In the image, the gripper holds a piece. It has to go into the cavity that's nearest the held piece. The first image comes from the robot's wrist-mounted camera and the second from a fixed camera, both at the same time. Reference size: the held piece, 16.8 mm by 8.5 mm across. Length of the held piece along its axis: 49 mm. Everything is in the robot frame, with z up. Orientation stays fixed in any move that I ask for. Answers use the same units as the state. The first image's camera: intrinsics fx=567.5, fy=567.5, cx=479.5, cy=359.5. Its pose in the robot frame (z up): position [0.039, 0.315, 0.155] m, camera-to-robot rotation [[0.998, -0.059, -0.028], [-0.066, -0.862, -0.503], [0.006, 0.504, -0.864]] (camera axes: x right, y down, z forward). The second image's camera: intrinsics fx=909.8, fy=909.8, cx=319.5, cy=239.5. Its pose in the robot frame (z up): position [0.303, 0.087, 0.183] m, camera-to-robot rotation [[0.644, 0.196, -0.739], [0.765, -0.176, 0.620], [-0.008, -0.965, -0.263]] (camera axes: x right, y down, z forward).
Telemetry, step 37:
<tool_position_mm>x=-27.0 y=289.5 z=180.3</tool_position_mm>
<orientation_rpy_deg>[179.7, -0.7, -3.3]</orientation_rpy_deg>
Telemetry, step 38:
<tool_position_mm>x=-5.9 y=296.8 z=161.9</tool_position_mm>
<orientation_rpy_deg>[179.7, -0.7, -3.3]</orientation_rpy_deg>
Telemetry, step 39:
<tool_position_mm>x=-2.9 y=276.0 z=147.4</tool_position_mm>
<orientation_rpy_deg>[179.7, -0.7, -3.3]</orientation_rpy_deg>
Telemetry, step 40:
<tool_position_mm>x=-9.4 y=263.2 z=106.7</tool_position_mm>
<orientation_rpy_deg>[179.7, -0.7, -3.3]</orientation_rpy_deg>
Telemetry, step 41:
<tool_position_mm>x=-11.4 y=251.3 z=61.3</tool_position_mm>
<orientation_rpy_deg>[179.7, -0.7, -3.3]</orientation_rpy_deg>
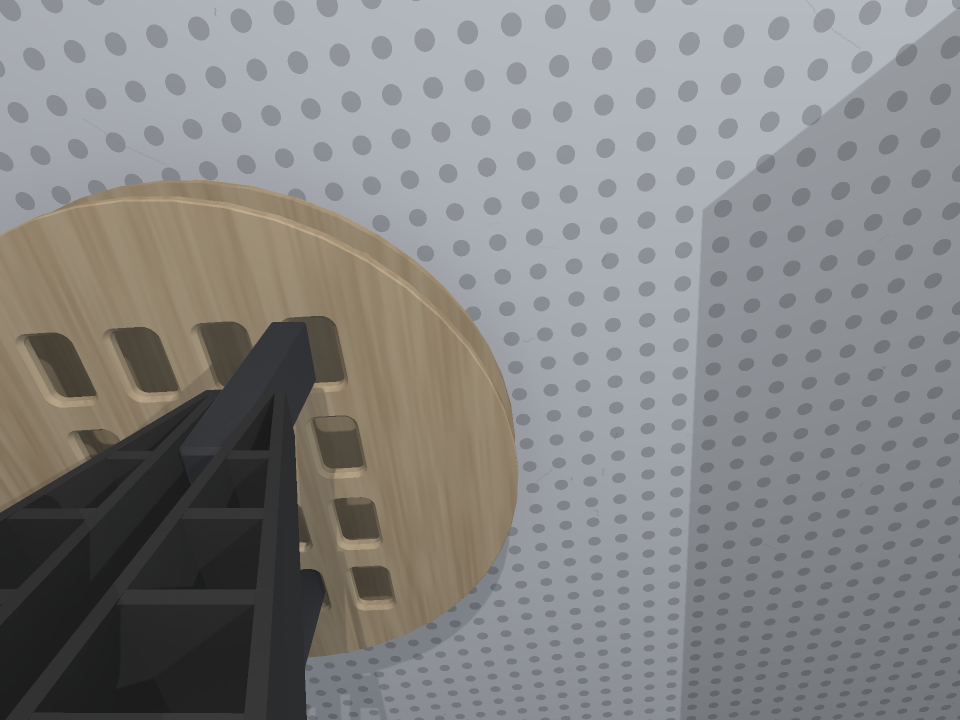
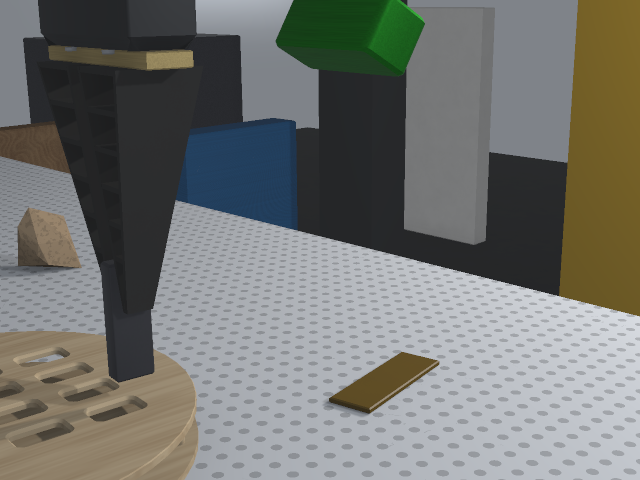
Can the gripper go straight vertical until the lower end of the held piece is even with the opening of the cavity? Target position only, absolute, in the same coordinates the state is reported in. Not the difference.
x=-11.4 y=251.3 z=49.5
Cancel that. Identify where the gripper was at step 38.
x=-5.9 y=296.8 z=161.9
